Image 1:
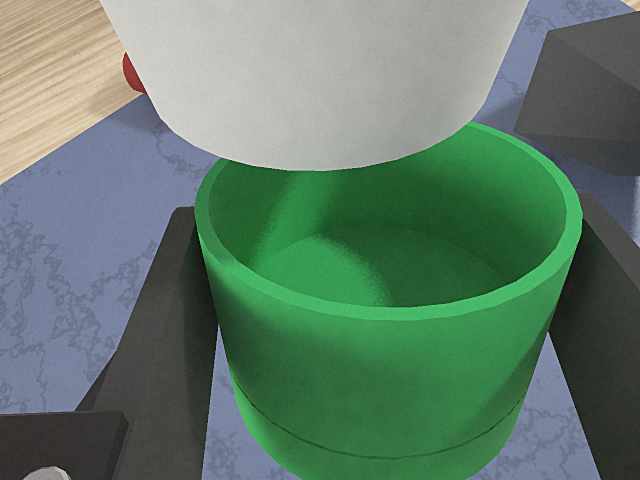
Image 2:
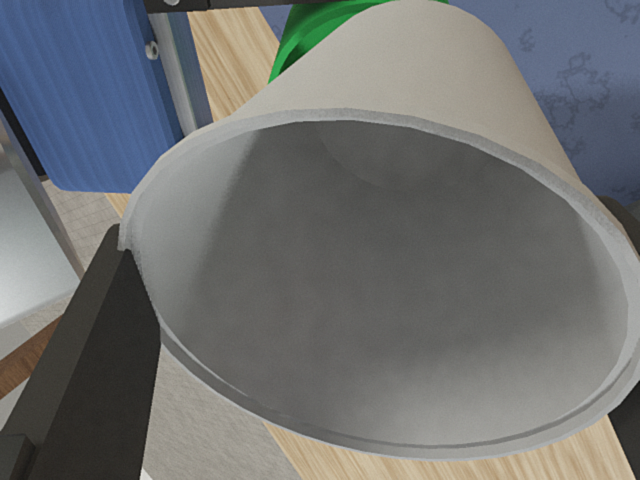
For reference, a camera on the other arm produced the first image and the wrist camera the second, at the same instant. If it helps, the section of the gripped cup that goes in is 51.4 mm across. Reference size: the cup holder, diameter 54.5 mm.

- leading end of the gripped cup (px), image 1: [319, 63]
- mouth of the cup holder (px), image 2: [369, 110]
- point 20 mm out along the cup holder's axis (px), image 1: [386, 57]
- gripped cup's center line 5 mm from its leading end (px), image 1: [318, 32]

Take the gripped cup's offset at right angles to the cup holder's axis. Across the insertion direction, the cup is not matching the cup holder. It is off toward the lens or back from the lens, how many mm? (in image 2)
Toward the lens, 8 mm.

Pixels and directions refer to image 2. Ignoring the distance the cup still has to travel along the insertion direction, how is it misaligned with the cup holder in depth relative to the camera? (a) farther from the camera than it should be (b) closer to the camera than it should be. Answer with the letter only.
b
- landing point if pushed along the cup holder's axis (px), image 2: [405, 79]
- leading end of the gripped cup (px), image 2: [408, 108]

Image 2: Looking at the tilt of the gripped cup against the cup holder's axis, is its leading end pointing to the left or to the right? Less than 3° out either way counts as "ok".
right
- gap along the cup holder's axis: 16 mm
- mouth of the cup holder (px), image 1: [381, 184]

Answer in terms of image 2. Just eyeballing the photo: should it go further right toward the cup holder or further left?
It should go further left.

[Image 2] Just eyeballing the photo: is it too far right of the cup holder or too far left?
It's too far right.
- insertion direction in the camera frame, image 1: [0.04, 0.79, 0.61]
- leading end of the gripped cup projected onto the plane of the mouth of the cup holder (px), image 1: [322, 157]
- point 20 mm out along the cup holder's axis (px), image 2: [369, 149]
